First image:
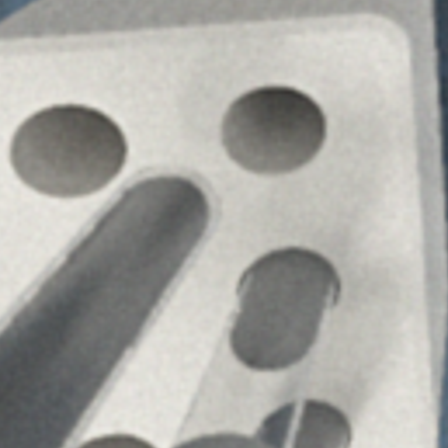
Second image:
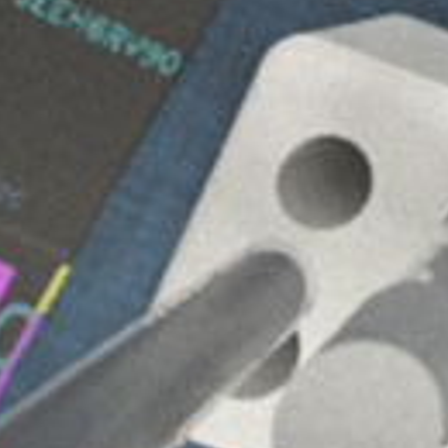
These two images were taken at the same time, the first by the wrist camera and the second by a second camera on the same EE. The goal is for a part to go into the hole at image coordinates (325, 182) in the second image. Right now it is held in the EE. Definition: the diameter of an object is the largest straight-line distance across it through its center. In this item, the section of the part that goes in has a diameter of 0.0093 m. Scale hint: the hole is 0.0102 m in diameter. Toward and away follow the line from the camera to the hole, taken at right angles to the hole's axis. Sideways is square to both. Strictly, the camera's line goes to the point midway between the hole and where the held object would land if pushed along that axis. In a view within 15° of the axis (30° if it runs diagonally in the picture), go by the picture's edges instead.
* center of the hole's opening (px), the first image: (274, 130)
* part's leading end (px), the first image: (169, 206)
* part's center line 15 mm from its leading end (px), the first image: (100, 296)
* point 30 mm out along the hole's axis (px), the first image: (190, 287)
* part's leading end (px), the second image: (272, 285)
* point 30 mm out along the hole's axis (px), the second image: (182, 273)
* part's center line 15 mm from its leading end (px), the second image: (188, 354)
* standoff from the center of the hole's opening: 11 mm
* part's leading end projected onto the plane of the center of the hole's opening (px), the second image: (316, 250)
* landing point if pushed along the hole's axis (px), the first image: (203, 156)

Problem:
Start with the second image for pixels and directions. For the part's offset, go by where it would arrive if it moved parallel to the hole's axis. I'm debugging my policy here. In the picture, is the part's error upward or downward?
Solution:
Downward

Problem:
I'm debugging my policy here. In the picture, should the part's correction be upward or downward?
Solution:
Upward

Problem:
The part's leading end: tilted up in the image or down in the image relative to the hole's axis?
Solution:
up
